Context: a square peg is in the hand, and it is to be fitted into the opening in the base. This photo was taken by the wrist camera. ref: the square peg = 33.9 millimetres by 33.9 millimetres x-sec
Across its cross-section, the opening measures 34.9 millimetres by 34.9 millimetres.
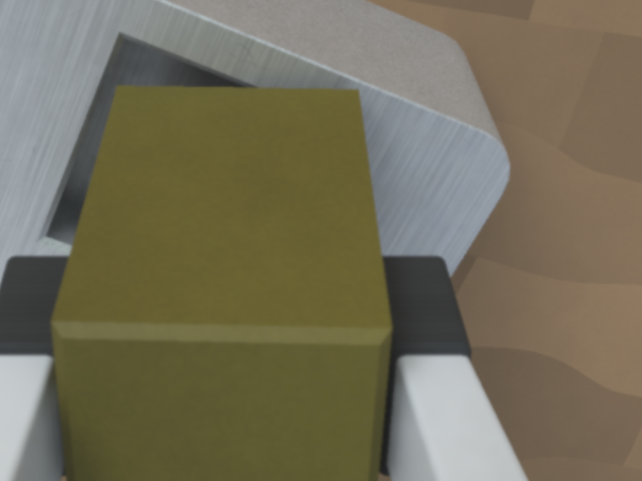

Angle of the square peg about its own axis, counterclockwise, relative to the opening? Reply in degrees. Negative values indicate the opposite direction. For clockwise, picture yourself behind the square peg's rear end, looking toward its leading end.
23
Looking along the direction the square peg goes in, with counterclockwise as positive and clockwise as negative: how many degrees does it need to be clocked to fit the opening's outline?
-23°
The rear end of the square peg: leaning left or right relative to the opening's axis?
left
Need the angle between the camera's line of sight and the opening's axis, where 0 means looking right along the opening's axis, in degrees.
28
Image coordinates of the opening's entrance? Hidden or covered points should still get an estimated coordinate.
[192, 186]
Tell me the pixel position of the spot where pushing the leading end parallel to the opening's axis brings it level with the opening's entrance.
[237, 188]
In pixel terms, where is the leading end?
[237, 190]
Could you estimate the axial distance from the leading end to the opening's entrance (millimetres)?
0.7
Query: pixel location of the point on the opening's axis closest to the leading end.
[192, 188]
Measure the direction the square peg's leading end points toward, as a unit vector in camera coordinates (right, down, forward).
[0.04, -0.55, 0.84]
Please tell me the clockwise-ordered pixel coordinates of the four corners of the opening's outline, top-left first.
[123, 40], [349, 130], [252, 313], [44, 239]
